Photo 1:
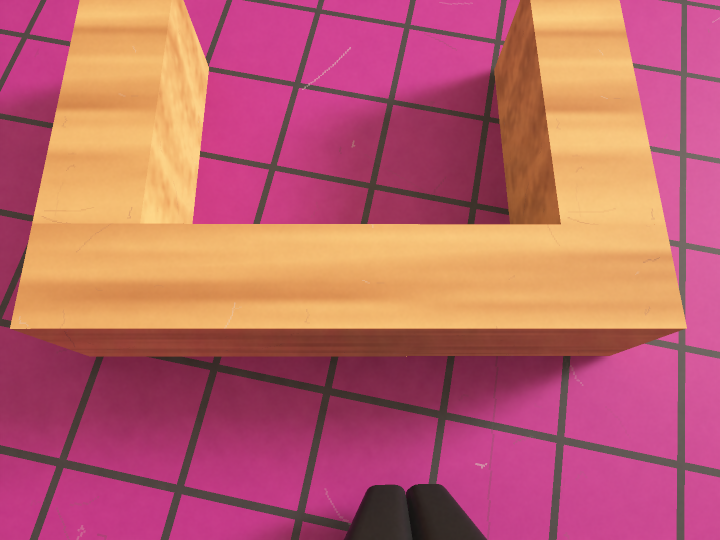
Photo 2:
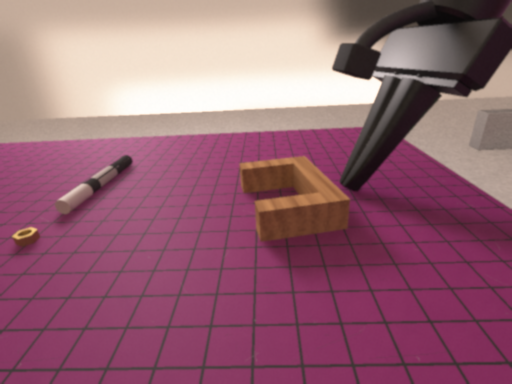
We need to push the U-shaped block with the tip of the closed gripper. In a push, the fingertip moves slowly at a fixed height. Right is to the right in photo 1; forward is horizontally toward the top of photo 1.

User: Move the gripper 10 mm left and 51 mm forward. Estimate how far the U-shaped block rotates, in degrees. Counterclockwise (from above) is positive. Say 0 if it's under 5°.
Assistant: 0
